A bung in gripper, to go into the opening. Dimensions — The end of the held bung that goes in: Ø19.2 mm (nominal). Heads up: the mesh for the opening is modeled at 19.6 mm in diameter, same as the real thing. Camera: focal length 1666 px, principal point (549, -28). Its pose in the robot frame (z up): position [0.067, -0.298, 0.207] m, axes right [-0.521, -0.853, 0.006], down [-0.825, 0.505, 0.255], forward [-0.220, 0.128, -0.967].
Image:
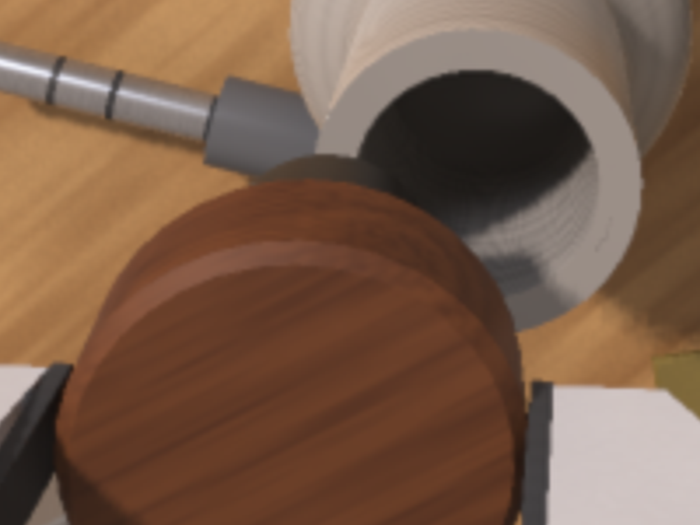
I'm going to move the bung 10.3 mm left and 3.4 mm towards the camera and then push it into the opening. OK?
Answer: Not yet. That move goes the wrong way. Swing the bung's back end 3° left, pivoting on its tip. Move the bung 10.3 mm right and 3.4 mm towards the camera. Then slide it straight in.
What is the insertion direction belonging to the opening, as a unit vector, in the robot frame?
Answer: [0.00, 0.00, -1.00]
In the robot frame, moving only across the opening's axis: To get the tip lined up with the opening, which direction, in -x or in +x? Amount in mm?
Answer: -x, 4.6 mm
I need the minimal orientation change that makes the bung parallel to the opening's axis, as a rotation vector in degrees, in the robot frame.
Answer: [-3, 1, 0]
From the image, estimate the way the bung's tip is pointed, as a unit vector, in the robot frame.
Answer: [0.02, 0.06, -1.00]
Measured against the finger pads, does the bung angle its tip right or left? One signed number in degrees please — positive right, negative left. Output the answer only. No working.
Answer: -5
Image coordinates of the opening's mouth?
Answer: (476, 186)
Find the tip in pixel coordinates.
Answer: (327, 251)
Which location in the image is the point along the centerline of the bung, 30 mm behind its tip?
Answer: (294, 465)
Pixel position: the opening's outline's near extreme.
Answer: (500, 72)
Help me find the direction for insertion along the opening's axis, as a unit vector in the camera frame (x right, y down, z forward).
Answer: [-0.01, -0.25, 0.97]
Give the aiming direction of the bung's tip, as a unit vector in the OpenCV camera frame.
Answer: [-0.07, -0.24, 0.97]
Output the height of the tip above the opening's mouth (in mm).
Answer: 9.5 mm
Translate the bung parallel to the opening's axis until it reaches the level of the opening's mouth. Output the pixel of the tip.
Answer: (341, 201)
